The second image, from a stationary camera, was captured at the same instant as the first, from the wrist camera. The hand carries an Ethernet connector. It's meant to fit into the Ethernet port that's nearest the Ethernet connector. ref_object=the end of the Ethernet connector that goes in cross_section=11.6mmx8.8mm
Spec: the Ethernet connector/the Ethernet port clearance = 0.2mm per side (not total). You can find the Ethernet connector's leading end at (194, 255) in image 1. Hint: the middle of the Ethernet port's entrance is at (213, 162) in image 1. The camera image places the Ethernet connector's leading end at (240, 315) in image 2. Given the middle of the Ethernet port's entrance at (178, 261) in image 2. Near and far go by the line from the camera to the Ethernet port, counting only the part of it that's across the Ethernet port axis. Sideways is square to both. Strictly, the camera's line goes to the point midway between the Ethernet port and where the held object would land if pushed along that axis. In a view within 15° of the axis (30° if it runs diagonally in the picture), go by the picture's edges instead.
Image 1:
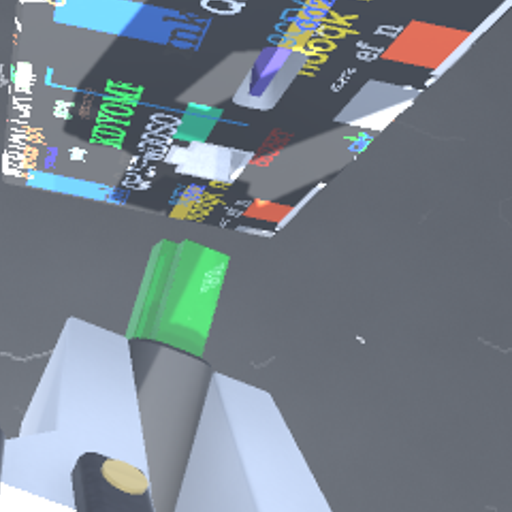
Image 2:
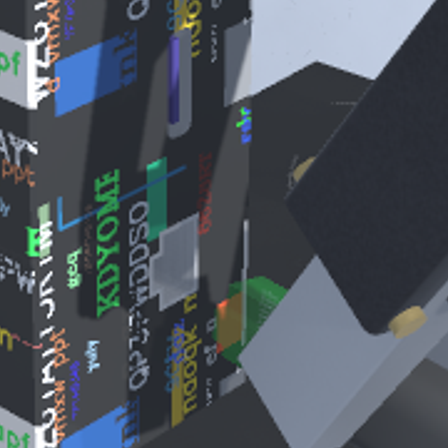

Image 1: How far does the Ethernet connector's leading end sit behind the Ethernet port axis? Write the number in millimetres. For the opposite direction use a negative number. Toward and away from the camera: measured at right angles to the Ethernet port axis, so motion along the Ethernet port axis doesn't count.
+4.1

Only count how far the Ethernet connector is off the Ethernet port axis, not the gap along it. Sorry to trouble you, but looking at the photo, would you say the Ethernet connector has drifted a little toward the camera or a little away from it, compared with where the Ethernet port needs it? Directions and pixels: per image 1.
away

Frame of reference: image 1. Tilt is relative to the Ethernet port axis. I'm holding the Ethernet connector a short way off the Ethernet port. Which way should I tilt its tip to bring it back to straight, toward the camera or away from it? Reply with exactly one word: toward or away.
toward

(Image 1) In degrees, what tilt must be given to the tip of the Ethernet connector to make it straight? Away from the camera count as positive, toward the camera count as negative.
-3°

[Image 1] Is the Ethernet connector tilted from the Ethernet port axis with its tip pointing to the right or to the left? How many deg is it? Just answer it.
Right, 7°

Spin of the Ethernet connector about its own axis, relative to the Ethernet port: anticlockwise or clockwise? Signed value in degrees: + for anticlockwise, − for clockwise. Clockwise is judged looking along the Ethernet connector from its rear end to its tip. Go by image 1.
-8

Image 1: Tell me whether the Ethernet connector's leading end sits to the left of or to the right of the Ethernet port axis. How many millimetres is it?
Left, 0.7 mm

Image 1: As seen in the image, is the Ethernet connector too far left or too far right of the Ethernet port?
Too far left
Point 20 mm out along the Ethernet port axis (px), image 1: (192, 299)
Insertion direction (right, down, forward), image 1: [0.19, -0.92, 0.34]
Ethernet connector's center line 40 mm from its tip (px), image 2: (432, 426)
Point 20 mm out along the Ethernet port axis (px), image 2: (278, 308)
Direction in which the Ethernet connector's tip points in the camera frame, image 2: [-0.65, -0.27, 0.71]
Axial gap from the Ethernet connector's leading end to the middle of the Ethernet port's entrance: 12.7 mm
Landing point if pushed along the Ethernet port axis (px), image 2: (178, 285)
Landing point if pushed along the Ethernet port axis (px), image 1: (206, 171)

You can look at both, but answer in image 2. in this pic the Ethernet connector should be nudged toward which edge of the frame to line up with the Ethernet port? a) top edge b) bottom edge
a

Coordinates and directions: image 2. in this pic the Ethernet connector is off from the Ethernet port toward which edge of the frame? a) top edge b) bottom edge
b

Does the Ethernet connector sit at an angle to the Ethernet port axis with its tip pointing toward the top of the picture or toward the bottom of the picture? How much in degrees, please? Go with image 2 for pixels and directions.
Up, 3°

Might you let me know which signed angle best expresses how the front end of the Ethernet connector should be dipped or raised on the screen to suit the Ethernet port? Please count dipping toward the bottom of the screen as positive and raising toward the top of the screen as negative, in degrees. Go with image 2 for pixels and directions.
+3°
